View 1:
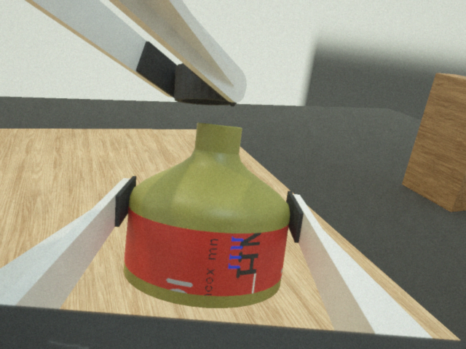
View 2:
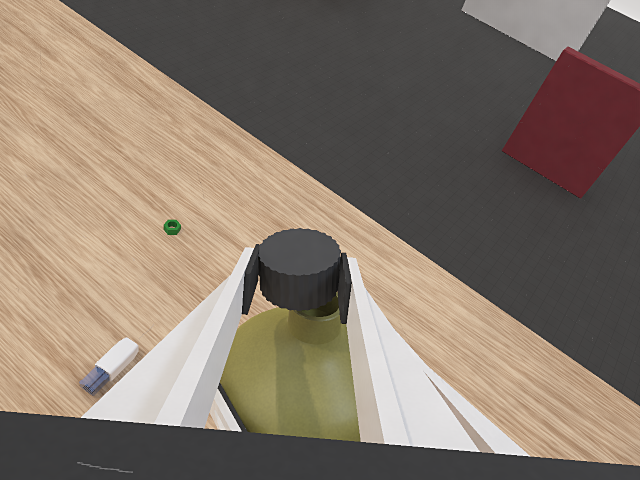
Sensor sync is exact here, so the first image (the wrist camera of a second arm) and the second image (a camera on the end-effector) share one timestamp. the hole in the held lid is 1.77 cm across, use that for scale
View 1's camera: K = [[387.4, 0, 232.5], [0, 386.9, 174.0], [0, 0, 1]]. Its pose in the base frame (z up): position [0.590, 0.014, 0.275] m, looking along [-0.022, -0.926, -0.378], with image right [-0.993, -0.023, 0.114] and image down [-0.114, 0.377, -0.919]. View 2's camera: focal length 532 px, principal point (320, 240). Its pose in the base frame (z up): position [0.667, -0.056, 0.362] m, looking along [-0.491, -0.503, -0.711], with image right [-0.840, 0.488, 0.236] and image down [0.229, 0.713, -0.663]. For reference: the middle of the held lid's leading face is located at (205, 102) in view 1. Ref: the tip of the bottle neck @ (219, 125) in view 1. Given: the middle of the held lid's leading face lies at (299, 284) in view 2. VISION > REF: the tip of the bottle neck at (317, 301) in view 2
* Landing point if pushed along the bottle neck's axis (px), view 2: (297, 304)
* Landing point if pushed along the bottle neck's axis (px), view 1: (203, 123)
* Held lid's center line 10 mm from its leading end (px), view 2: (299, 255)
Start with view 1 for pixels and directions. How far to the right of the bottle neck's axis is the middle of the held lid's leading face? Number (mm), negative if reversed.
-6.0
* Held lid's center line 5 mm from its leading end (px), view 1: (206, 88)
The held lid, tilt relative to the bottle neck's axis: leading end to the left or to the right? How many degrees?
Right, 4°
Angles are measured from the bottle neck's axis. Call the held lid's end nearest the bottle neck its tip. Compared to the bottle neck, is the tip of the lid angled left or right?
Right.
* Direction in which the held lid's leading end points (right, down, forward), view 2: [-0.02, 0.83, 0.55]
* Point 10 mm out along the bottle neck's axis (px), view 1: (222, 97)
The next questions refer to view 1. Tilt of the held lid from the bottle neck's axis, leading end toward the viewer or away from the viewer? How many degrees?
Toward, 3°
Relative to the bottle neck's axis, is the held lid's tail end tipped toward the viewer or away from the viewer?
Away
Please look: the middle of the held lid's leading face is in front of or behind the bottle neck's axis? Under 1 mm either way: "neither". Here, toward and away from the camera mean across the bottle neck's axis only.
Behind
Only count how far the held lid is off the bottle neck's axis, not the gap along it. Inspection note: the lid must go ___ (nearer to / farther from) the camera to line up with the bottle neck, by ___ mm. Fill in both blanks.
Nearer to, 1.6 mm
